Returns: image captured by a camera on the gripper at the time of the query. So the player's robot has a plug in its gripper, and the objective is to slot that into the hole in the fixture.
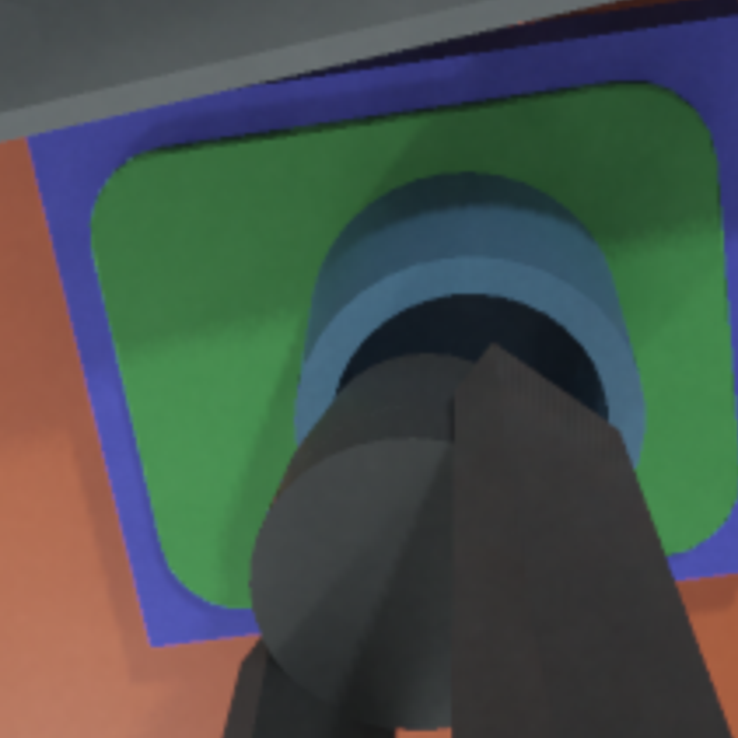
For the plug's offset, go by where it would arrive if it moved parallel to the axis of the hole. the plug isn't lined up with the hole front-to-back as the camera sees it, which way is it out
back, away from the camera

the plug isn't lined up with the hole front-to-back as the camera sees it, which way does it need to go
forward, toward the camera

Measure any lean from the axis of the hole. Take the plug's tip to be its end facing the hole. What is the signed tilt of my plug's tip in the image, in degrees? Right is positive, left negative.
3°

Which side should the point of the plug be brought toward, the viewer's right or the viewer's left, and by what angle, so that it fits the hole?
The viewer's left, 3°

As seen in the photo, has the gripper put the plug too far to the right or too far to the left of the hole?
It has put it too far to the left.

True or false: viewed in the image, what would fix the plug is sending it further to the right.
True
